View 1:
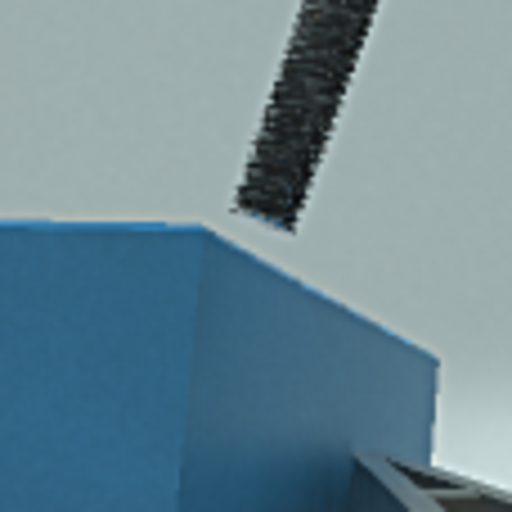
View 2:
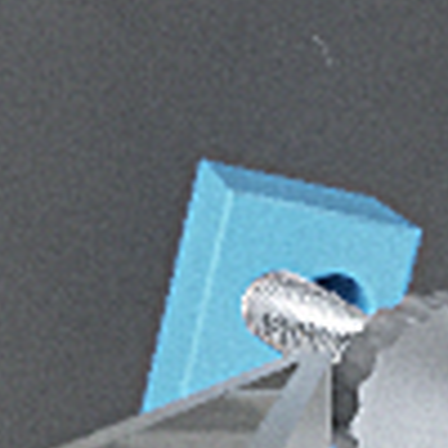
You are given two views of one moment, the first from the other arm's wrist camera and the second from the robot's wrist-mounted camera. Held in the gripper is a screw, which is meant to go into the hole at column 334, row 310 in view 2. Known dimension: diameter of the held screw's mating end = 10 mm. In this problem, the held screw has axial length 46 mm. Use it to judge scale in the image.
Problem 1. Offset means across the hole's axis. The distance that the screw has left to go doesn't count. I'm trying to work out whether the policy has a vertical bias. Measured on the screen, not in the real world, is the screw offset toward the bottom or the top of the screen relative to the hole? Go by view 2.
Top
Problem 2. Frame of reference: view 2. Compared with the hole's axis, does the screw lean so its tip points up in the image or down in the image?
up
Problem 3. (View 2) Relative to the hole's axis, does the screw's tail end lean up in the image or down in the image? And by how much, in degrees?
down, 4°
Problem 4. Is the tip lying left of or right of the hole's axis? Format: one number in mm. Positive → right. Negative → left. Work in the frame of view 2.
-11.0
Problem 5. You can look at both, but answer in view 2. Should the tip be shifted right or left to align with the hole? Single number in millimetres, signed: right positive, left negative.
+11.0
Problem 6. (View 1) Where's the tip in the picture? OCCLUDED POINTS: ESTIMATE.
(261, 222)
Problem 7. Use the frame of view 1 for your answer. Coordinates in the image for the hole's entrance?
(335, 335)
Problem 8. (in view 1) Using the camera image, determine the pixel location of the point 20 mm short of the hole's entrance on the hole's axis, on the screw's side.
(348, 178)
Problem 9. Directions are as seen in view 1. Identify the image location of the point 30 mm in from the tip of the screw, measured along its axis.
(339, 6)
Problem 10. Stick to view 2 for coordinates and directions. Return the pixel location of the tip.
(274, 304)
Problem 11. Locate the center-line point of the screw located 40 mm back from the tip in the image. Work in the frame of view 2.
(423, 396)
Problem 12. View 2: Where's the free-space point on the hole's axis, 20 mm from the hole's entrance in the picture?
(365, 343)
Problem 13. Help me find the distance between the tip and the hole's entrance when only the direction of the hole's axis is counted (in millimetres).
14.5 mm
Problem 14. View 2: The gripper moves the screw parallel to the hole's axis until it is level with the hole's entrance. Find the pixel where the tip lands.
(257, 282)
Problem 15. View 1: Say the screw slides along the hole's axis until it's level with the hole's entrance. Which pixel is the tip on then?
(251, 333)
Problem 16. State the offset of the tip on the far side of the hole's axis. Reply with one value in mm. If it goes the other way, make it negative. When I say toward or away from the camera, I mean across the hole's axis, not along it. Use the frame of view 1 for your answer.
+5.5
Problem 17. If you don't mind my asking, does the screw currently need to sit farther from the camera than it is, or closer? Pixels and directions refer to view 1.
closer
